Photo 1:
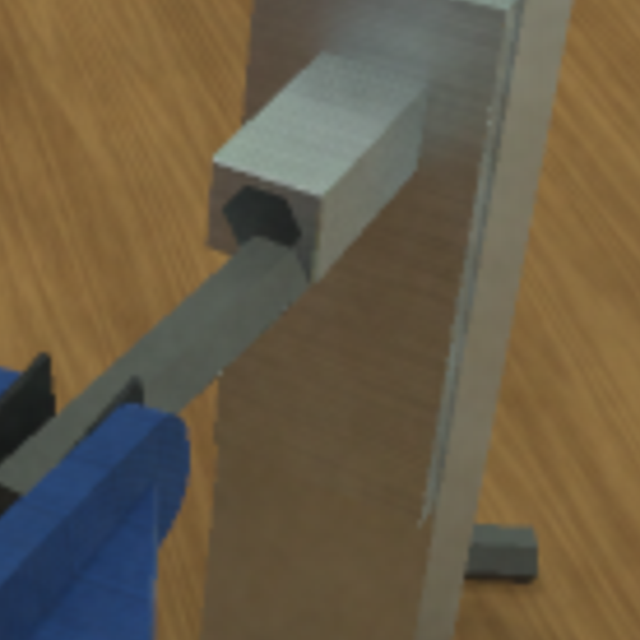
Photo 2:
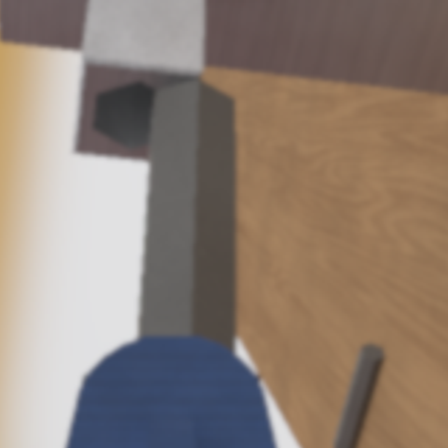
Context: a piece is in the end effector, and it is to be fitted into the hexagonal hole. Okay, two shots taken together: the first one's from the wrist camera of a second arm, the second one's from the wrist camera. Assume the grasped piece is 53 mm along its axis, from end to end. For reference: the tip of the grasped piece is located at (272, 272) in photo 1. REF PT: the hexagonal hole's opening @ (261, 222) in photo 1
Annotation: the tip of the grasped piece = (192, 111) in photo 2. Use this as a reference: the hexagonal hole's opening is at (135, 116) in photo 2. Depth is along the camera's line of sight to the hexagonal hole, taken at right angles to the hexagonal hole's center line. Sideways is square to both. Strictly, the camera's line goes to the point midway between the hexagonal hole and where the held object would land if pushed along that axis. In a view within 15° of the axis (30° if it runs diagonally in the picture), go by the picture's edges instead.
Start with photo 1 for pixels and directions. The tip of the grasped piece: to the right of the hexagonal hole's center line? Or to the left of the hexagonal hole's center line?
Right

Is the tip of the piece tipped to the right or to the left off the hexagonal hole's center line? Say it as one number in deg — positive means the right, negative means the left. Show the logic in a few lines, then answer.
Tip at (272, 272)
20 mm back along its center line: (180, 357)
If it were straight, that would be at (190, 361)
The difference has a component of 9.6 px to the left
At about 9.4 px/mm, that's 9.6 / 9.4 = 1.0 mm
Its rear end leans asin(1.0 / 20) = 3° that way, so its tip points to the right
Answer: 3

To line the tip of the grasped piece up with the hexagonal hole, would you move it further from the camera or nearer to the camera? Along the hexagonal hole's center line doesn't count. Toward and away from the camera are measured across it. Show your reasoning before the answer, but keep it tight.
Photo 1: tip at (272, 272), hexagonal hole at (261, 222)
Photo 2: tip at (192, 111), hexagonal hole at (135, 116)
Let g be the gap along the axis, d the offset away from photo 1's camera, and s the offset to the right in photo 1
s ≈ 4.7 mm
In photo 1 it looks 3.4 mm out along the axis: 0.64 g + 0.77 d - 0.01 s = 3.4
In photo 2 it looks 6.0 mm across the axis (right is positive): 0.85 d + 0.53 s = 6.0
Solving: g = 0.4 mm, d = 4.1 mm
Answer: Nearer

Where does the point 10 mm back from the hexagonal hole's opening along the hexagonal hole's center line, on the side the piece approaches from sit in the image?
(221, 264)

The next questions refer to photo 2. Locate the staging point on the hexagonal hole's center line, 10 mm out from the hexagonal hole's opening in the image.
(129, 183)

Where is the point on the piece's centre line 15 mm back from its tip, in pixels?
(189, 222)

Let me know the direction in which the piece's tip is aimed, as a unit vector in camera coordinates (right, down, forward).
[0.04, -0.70, 0.71]

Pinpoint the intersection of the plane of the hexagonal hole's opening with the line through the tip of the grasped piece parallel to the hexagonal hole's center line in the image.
(193, 108)

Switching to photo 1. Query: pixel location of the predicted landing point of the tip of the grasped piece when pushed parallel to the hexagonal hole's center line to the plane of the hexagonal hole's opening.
(273, 270)
